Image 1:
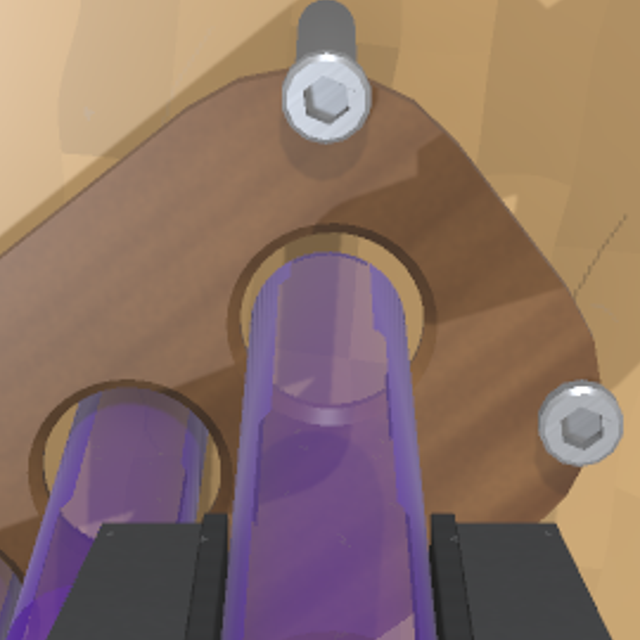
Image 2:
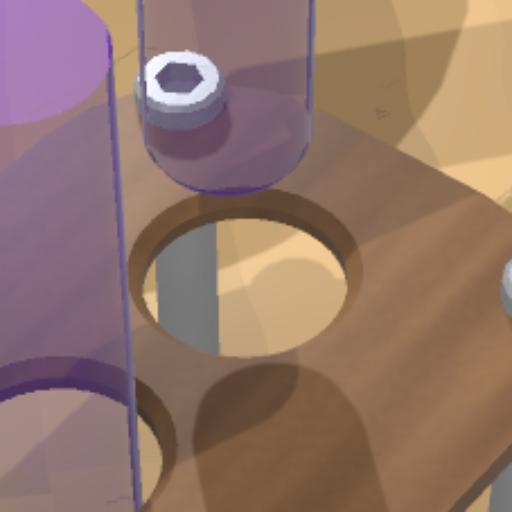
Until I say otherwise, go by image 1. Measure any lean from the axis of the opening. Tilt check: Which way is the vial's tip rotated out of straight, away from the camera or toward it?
The tip is rotated 1.7° toward the camera.
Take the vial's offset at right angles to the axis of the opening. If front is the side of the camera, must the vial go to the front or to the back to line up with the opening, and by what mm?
To the back, 3.3 mm.
